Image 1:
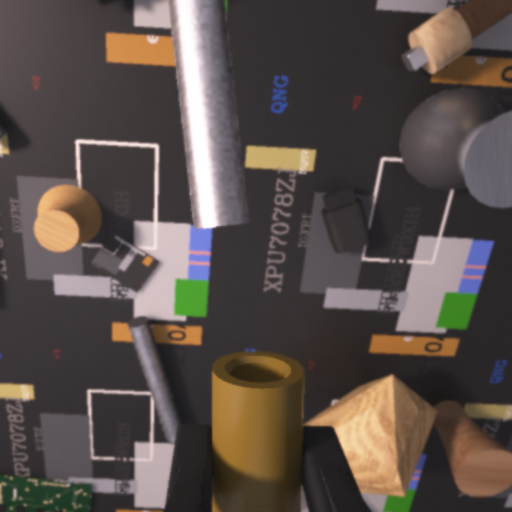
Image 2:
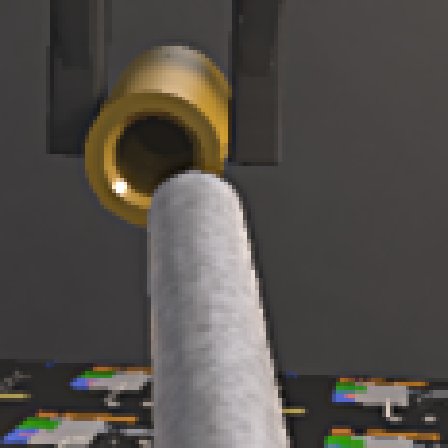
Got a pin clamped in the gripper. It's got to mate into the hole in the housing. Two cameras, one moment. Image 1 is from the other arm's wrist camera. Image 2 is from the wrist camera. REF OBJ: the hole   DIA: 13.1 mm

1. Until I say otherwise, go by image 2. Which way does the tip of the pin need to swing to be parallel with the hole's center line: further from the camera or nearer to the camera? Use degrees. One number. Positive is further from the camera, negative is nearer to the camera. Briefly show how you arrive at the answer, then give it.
Tip at (194, 217)
50 mm back along its center line: (218, 426)
If it were straight, that would be at (162, 372)
The difference has a component of 36.6 px further from the camera
At about 9.82 px/mm, that's 36.6 / 9.82 = 3.7 mm
Its back end leans asin(3.7 / 50) = 4° that way, so its tip points nearer to the camera
=> 4
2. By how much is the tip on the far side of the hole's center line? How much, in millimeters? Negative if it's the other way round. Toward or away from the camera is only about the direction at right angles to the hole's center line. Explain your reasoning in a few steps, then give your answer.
Image 2: tip at (194, 217), hole at (153, 159)
Image 1: tip at (221, 225), hole at (257, 368)
Let g be the gap along the axis, d the offset away from image 2's camera, and s the offset to the right in image 2
s ≈ 8.0 mm
In image 2 it looks 5.3 mm out along the axis: 0.27 g + 0.96 d - 0.06 s = 5.3
In image 1 it looks 30.9 mm out along the axis: 0.92 g + 0.38 d + 0.06 s = 30.9
Solving: g = 34.6 mm, d = -3.7 mm
=> -3.7
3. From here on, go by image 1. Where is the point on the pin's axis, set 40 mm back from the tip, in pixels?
(201, 49)
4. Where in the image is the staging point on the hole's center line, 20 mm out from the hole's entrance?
(258, 287)
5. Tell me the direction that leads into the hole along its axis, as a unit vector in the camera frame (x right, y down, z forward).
[0.00, 0.99, 0.13]
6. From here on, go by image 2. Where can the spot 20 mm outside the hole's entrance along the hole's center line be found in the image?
(140, 195)
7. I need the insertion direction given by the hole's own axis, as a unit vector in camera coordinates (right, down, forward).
[0.13, -0.07, 0.99]
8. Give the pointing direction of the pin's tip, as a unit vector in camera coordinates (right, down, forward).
[0.02, -0.18, 0.98]
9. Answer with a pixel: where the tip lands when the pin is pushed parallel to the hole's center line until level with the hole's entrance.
(208, 150)
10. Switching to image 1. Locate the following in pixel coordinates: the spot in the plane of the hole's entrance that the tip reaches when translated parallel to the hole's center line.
(221, 371)
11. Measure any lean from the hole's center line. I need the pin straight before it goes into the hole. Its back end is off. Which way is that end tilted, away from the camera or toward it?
Away from the camera.
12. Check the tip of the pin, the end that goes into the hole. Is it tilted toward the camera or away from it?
Toward the camera
